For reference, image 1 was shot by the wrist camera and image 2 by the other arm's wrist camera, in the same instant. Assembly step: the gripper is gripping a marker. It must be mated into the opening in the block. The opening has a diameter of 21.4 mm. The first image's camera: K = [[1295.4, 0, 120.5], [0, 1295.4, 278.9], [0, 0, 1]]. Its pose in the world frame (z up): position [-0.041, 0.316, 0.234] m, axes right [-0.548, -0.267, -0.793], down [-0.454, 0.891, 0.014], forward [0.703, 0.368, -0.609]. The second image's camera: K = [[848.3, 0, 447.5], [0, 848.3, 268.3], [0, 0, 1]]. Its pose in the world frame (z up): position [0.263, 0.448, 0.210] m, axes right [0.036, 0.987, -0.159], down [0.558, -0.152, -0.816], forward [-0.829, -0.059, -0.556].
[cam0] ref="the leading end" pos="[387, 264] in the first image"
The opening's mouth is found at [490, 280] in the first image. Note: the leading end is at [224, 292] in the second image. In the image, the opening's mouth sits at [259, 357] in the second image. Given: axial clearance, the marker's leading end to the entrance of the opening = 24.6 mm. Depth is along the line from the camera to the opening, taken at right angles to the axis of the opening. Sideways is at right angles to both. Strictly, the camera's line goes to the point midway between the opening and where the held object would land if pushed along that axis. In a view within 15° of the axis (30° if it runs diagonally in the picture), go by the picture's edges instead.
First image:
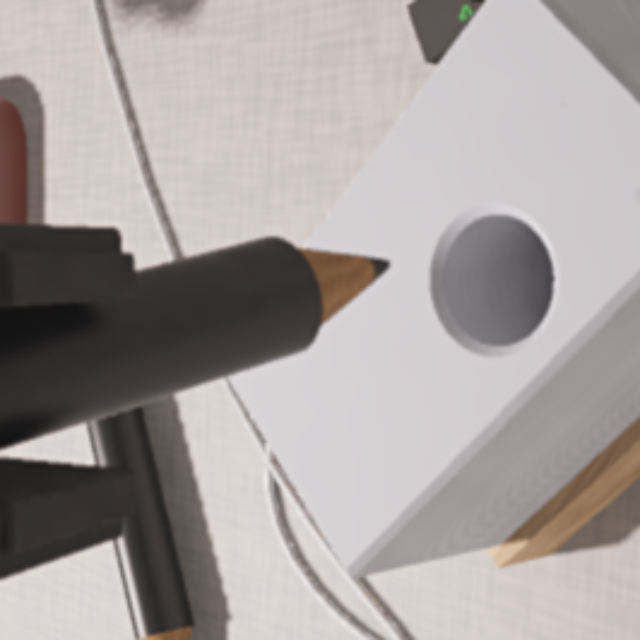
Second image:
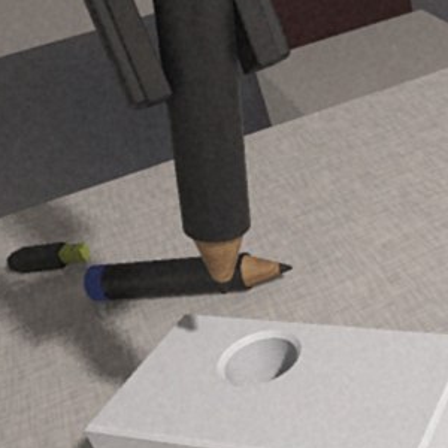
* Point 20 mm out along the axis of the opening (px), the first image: [408, 282]
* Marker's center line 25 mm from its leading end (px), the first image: [258, 301]
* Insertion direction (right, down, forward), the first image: [0.79, -0.01, 0.61]
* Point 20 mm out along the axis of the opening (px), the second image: [238, 302]
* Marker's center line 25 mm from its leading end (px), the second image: [215, 211]
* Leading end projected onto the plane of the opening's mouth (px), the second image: [250, 361]
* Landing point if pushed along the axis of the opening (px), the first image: [490, 263]
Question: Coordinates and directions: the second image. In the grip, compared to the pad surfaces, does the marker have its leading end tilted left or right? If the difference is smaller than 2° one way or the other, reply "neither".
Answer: Left
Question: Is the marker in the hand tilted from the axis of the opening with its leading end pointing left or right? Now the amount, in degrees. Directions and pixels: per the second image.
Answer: 12° left
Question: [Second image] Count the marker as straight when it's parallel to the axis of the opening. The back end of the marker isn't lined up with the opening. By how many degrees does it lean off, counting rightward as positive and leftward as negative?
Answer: +12°
